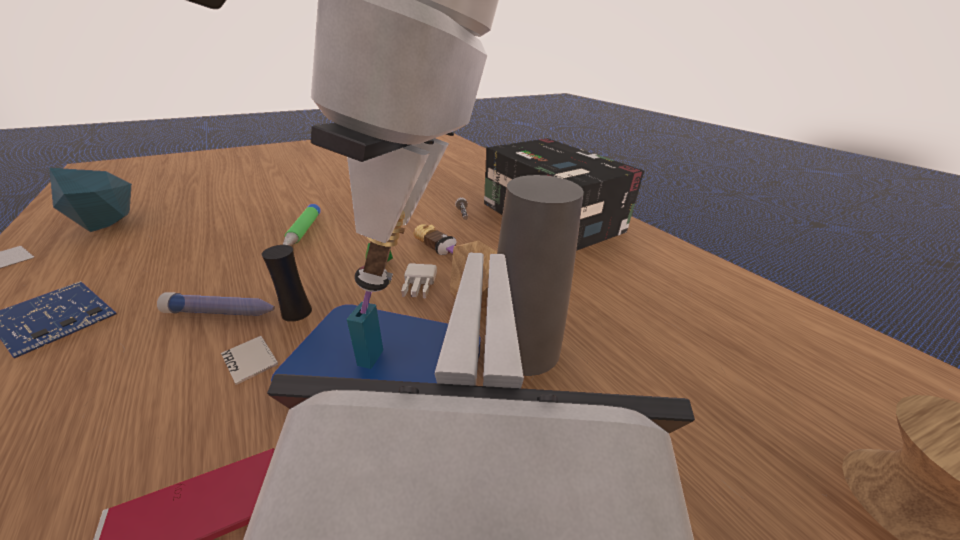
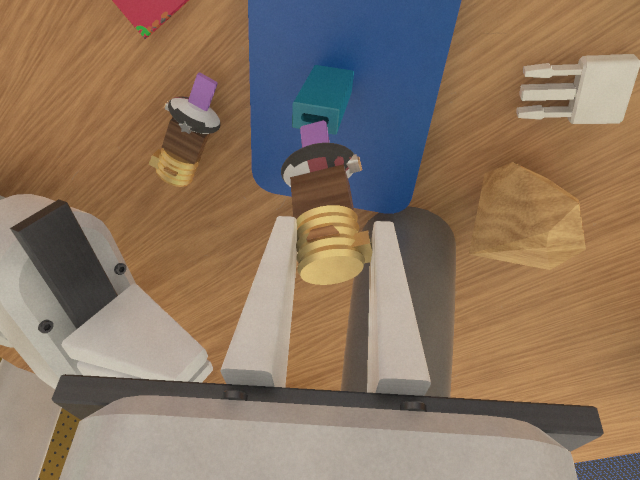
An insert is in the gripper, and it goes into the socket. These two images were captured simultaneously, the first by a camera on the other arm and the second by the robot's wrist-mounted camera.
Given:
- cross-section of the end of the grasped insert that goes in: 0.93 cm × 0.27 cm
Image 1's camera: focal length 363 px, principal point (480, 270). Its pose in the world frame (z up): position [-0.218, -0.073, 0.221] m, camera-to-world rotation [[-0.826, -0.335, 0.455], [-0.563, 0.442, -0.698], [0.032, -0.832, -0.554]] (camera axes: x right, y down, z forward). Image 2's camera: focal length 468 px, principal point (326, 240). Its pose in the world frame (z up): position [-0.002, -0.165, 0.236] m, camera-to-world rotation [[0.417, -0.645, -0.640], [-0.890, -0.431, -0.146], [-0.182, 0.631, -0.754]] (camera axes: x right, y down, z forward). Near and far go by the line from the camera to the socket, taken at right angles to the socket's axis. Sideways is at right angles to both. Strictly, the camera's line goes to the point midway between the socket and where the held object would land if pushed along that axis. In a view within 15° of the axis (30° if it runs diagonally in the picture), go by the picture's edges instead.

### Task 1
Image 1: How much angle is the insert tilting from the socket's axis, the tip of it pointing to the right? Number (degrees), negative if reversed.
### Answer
-21
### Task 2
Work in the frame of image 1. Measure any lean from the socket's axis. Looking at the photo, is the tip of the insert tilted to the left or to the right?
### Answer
To the left.
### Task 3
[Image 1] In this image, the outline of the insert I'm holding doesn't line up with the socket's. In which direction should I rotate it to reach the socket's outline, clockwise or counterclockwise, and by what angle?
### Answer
Clockwise, 18°.
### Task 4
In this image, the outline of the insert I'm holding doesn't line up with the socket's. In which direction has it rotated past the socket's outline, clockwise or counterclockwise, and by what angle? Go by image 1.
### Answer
Counterclockwise, 18°.
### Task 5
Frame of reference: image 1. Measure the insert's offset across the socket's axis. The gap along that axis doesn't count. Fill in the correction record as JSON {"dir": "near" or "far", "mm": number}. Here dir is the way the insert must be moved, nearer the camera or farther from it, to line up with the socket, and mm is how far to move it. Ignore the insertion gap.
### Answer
{"dir": "far", "mm": 1.1}
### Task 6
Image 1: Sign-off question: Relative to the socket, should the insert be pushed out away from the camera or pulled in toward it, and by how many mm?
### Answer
Out away from the camera, 1.1 mm
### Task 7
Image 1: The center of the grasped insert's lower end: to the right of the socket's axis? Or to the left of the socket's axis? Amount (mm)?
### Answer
1.5 mm right
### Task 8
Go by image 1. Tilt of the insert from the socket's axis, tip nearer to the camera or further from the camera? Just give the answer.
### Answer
nearer
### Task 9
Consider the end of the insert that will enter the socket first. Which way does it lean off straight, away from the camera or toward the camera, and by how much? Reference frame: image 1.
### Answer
Toward the camera, 7°
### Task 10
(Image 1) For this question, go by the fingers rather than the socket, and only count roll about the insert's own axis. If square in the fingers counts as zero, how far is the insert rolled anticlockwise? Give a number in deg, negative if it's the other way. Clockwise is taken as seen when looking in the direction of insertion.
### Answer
14
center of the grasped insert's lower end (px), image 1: (364, 309)
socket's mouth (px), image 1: (361, 311)
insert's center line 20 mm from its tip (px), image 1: (372, 277)
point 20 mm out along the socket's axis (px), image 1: (356, 282)
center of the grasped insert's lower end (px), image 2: (313, 126)
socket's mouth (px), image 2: (314, 119)
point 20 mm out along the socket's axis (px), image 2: (302, 146)
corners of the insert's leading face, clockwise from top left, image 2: (300, 126), (324, 120), (326, 125), (302, 131)
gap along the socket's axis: 1.7 mm
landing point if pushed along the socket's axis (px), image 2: (314, 123)
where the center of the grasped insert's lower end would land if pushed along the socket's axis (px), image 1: (364, 312)
